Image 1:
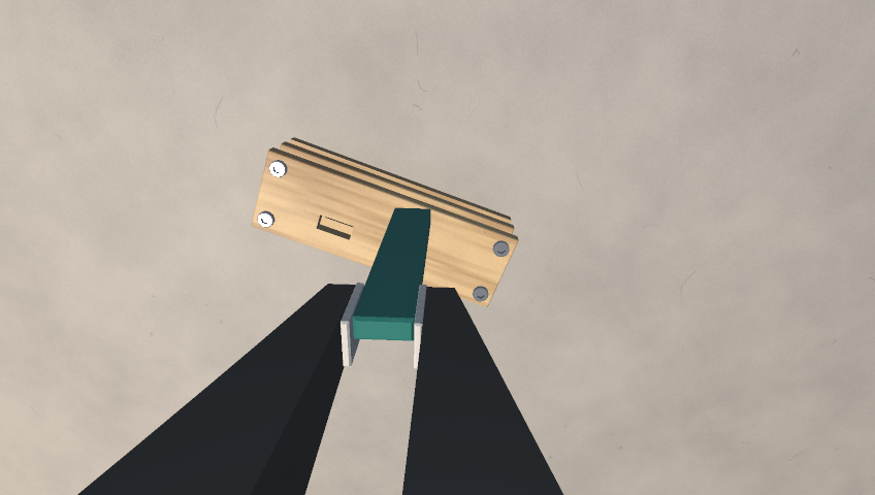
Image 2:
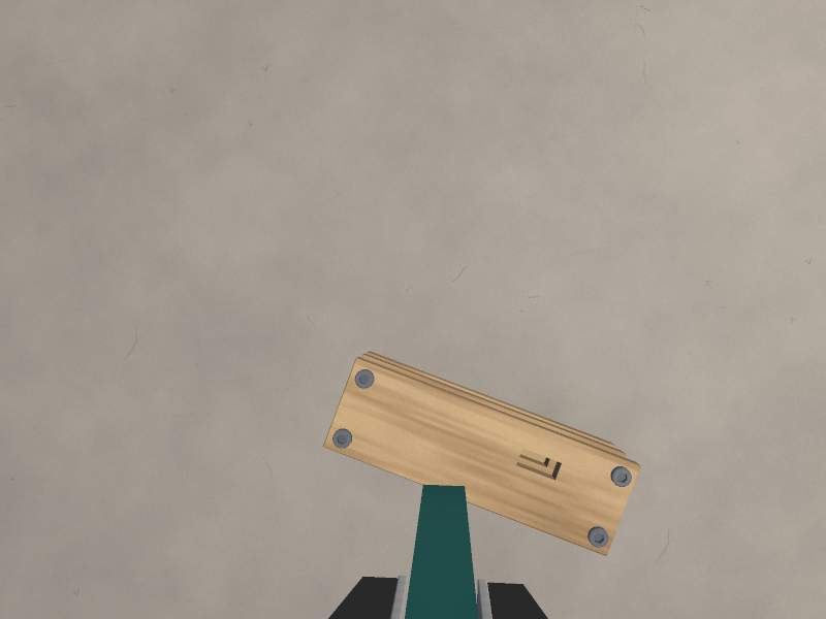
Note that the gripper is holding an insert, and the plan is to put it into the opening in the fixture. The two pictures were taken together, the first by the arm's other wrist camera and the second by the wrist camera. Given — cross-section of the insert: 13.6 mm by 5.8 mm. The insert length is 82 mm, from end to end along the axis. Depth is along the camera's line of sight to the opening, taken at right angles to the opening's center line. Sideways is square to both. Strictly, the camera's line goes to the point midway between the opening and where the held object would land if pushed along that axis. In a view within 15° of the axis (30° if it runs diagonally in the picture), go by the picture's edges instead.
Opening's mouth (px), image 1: (334, 227)
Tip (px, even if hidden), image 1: (413, 215)
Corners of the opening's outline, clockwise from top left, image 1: (320, 214), (353, 226), (349, 240), (316, 228)
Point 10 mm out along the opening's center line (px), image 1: (328, 236)
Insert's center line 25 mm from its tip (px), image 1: (407, 238)
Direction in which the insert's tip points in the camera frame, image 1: [0.03, -0.37, 0.93]
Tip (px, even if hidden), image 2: (443, 493)
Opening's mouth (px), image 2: (538, 464)
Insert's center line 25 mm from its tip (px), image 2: (443, 525)
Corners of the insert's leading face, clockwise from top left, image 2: (425, 486), (462, 487), (462, 500), (425, 499)
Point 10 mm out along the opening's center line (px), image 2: (544, 473)
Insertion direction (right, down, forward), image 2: [0.04, 0.00, 1.00]
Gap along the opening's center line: 7 mm
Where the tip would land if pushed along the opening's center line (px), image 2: (443, 485)
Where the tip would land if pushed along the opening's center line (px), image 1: (414, 209)
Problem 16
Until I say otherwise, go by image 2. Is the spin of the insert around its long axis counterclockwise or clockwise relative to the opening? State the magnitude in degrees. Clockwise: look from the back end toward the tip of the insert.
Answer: 19 deg counterclockwise
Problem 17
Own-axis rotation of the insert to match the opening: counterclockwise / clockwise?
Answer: Clockwise
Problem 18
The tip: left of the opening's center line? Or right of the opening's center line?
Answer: Left
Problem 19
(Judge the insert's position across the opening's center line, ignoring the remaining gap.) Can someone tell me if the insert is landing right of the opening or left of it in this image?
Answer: It's landing left of it.
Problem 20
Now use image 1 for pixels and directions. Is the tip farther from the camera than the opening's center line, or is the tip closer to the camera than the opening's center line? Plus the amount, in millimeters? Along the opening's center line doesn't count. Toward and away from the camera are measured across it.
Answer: 22 mm closer
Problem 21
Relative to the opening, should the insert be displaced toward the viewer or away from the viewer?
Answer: Away from the viewer
